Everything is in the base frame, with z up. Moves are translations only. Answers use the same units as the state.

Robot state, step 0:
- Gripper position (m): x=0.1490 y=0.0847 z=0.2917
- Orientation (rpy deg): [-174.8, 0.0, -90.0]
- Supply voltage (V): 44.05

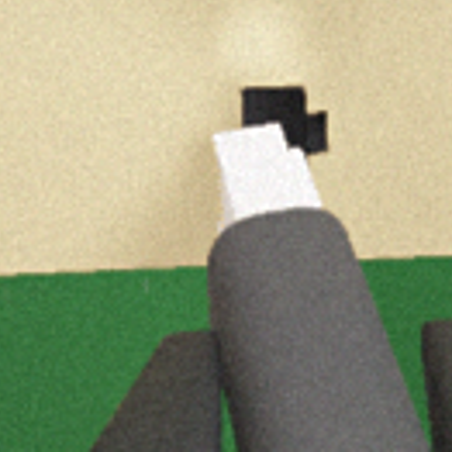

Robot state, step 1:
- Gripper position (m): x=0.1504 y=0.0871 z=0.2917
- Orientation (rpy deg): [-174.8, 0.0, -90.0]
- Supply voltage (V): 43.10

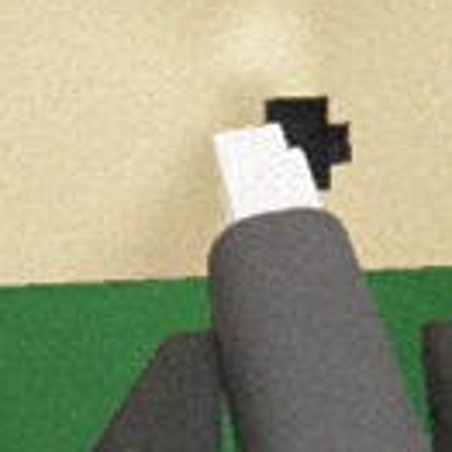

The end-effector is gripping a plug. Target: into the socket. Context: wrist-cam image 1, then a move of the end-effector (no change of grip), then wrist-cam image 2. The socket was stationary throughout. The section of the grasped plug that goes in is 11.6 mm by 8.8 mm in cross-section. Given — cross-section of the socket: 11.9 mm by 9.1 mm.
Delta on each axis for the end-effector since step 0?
x=0.0014 y=0.0024 z=0.0000

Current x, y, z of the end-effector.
x=0.1504 y=0.0871 z=0.2917

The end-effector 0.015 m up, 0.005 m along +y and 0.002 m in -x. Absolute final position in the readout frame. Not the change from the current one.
x=0.1484 y=0.0921 z=0.3067
